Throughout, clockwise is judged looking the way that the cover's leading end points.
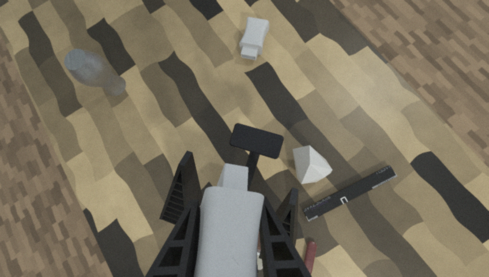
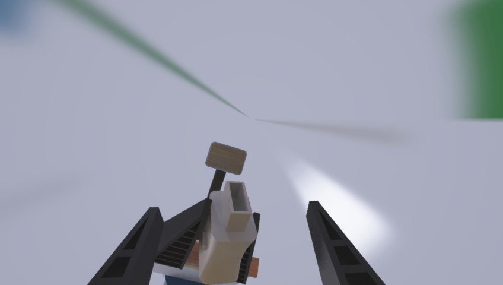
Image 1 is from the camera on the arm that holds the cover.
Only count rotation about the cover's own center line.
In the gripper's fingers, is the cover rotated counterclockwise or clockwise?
Clockwise
